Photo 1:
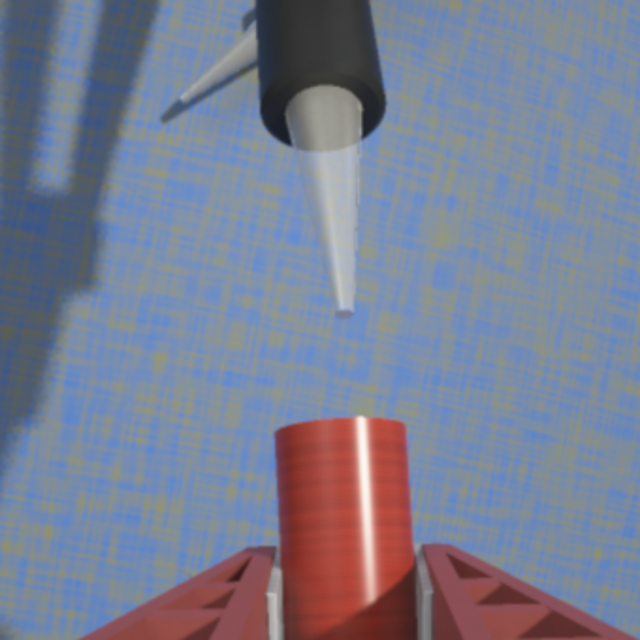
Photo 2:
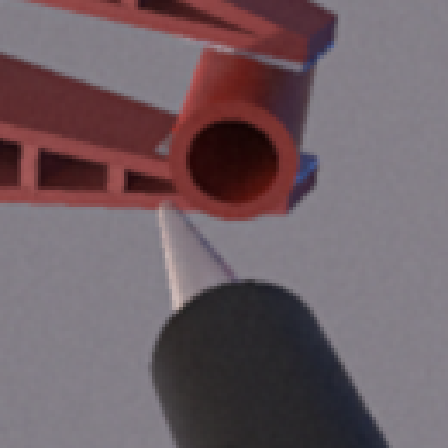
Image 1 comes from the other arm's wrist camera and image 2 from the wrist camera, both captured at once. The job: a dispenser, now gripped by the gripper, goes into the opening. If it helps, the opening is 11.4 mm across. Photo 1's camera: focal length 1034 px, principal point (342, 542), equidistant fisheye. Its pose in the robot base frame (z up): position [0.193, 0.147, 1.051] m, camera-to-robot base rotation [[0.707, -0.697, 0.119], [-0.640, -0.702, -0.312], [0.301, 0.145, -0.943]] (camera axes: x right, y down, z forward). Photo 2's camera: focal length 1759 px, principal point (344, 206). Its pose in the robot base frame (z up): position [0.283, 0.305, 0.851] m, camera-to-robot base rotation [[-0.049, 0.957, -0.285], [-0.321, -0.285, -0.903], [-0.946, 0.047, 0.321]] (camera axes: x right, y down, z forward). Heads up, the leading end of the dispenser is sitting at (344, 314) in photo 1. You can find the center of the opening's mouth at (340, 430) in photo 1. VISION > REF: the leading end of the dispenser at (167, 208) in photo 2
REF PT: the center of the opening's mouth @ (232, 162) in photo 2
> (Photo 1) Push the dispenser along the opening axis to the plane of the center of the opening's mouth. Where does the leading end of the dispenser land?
(350, 420)

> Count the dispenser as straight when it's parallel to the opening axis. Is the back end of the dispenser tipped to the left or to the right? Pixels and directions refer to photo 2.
right

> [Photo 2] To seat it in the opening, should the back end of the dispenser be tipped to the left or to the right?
left

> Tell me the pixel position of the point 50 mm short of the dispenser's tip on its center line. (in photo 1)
(316, 43)

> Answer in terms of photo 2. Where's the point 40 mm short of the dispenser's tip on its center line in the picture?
(248, 381)

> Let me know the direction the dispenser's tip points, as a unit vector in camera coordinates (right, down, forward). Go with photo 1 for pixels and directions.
[0.08, 0.92, -0.39]

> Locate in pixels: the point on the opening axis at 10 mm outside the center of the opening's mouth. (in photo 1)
(335, 350)

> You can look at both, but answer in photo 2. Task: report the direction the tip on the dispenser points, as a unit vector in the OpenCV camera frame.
[-0.28, -0.41, 0.87]

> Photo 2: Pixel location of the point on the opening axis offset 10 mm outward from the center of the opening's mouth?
(223, 196)

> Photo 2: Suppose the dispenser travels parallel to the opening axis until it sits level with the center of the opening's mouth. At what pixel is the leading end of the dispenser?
(181, 164)

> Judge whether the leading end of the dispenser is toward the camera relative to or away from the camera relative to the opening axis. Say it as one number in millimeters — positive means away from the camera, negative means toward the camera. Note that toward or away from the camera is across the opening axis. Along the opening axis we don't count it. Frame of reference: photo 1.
-6.2

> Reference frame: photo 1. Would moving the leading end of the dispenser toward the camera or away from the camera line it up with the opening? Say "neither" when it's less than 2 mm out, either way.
away

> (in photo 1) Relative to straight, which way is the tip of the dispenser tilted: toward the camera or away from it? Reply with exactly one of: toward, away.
toward

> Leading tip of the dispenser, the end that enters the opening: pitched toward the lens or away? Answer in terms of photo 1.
Toward the lens
